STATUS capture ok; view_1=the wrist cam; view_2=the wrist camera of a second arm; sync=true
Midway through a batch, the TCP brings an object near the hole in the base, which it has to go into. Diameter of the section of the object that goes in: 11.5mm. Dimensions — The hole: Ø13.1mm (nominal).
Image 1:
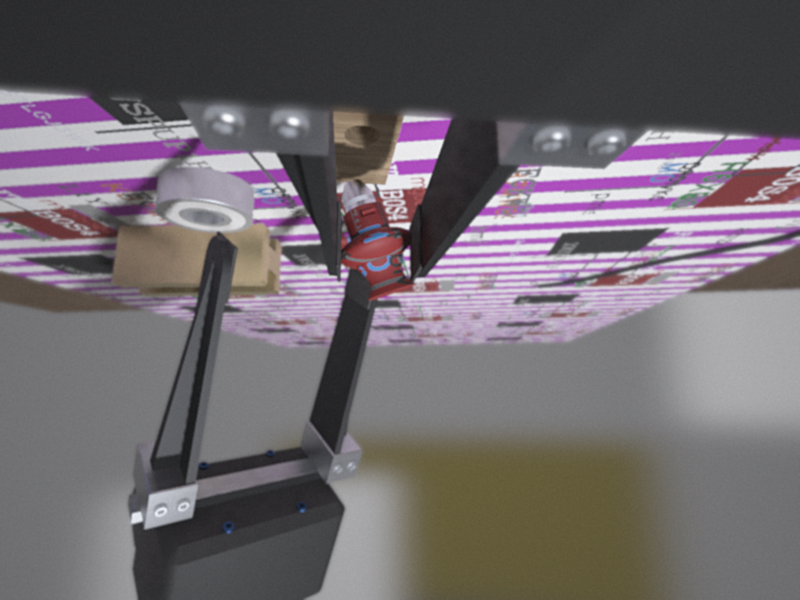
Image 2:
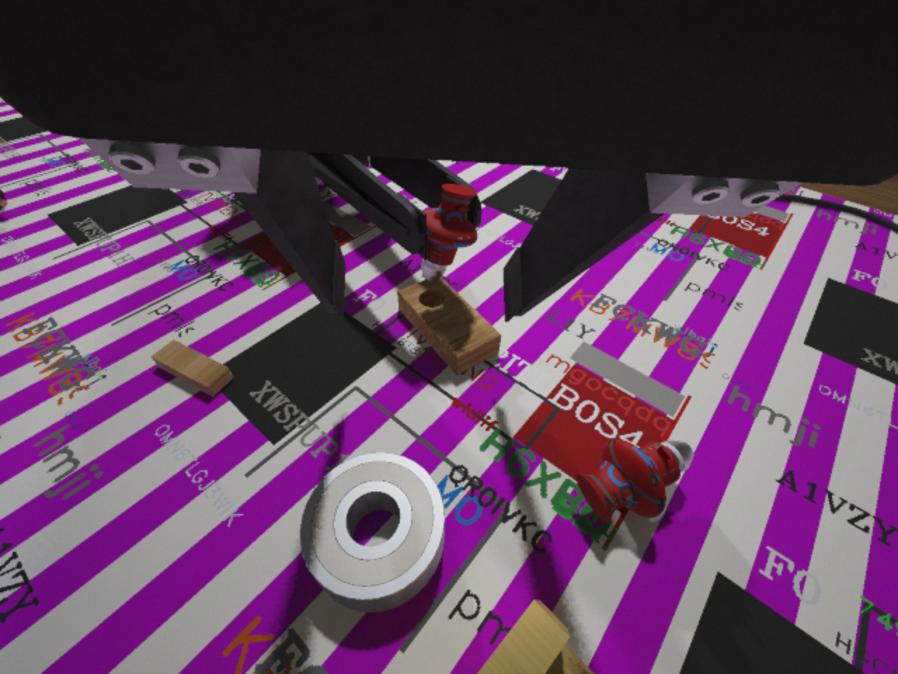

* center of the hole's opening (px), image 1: (362, 135)
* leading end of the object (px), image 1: (352, 183)
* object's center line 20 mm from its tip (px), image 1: (370, 233)
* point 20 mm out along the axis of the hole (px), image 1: (361, 186)
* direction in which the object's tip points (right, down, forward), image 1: [-0.34, -0.93, 0.11]
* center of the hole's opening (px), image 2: (431, 298)
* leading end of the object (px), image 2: (430, 277)
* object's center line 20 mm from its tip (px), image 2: (443, 239)
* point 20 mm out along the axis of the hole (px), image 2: (431, 266)
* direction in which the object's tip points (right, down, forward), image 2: [-0.31, 0.76, 0.57]
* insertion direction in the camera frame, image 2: [-0.02, 0.68, 0.73]
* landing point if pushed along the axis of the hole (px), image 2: (430, 305)
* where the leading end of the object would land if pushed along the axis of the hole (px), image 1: (353, 140)

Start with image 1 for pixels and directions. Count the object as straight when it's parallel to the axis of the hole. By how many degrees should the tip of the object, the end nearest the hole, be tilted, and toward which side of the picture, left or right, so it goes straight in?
20° to the right

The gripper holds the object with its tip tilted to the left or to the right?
The tip is tilted to the left.

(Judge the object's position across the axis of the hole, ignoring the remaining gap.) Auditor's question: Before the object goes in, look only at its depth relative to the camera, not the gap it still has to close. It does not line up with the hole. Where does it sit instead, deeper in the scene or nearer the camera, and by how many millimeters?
Deeper in the scene, 3.7 mm

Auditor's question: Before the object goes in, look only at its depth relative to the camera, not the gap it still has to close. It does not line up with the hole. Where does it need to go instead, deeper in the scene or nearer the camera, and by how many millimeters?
Nearer the camera, 3.7 mm

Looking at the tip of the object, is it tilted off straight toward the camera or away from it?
Toward

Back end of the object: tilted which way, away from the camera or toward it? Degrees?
Away from the camera, 3°

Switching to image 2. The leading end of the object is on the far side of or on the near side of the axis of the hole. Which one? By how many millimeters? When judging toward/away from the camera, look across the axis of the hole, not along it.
4.9 mm to the near side

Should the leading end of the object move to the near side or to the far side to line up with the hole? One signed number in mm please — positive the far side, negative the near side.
4.9

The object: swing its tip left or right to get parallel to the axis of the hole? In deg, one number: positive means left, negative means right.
-18

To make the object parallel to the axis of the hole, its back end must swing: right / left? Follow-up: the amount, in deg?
18° left
